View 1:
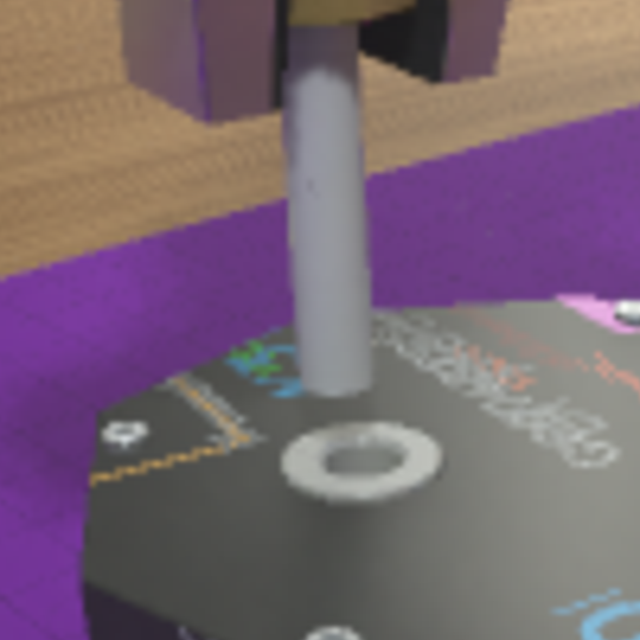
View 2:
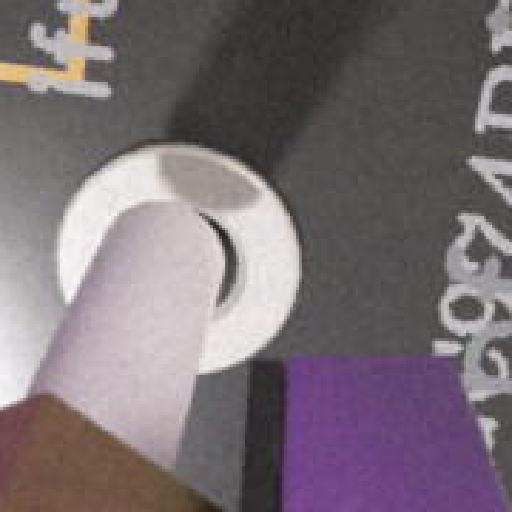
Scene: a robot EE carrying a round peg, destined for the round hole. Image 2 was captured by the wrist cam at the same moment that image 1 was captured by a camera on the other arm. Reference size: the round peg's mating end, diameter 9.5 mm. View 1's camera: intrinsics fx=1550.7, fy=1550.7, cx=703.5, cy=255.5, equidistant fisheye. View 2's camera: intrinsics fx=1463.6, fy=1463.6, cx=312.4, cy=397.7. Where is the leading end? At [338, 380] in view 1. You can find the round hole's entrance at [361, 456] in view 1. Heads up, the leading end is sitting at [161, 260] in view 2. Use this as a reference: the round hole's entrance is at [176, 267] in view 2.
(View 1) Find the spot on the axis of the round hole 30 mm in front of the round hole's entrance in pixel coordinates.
[353, 224]
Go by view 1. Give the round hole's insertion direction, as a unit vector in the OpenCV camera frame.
[-0.05, 0.95, 0.32]
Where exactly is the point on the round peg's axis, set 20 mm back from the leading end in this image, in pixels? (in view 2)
[120, 372]
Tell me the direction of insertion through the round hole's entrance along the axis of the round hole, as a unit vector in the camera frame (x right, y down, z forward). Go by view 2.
[0.02, -0.46, 0.89]
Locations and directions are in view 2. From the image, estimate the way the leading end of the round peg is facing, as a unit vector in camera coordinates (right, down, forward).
[0.04, -0.44, 0.90]
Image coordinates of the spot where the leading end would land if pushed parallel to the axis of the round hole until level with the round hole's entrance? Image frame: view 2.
[174, 219]
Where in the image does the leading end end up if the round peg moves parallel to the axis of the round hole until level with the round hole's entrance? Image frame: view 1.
[341, 444]
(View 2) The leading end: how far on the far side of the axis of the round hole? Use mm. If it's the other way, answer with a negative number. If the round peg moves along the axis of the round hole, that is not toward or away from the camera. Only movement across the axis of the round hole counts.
-4.1
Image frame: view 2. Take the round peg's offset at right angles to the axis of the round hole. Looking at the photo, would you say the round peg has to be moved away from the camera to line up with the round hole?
Yes
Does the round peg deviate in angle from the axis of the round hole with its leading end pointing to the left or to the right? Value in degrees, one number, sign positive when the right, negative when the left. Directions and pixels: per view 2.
1
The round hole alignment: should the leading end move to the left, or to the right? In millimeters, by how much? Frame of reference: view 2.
1.3 mm right
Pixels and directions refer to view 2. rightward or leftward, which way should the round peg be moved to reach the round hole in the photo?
rightward
